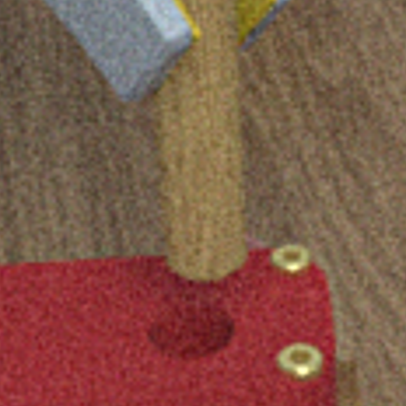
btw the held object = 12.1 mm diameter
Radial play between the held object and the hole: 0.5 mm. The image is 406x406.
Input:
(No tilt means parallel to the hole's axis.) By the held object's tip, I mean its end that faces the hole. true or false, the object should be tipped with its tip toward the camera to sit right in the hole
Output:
true
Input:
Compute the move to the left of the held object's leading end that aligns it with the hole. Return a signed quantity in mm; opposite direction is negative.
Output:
3.2
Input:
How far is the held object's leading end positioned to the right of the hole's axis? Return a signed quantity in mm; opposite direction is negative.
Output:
3.2
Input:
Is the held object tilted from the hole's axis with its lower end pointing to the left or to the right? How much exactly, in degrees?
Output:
Left, 0.8°
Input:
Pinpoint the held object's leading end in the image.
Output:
(206, 264)
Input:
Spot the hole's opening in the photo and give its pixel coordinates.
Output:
(191, 331)
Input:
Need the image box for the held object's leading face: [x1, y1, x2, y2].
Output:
[179, 247, 234, 281]
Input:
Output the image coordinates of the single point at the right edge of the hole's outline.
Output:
(234, 327)
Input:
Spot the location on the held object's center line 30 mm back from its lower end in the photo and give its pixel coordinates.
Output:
(194, 84)
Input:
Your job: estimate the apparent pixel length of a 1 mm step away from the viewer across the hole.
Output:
4.0
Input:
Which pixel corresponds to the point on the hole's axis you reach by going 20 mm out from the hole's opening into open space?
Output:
(180, 219)
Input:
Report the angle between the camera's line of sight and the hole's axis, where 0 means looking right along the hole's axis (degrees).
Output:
53.5°
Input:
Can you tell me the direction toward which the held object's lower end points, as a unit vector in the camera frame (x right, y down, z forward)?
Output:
[0.07, 0.80, 0.60]
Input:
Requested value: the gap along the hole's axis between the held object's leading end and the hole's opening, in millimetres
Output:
11.9 mm
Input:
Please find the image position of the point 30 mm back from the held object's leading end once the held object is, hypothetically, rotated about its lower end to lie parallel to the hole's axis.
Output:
(190, 79)
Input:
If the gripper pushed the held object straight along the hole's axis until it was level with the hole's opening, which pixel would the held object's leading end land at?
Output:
(212, 329)
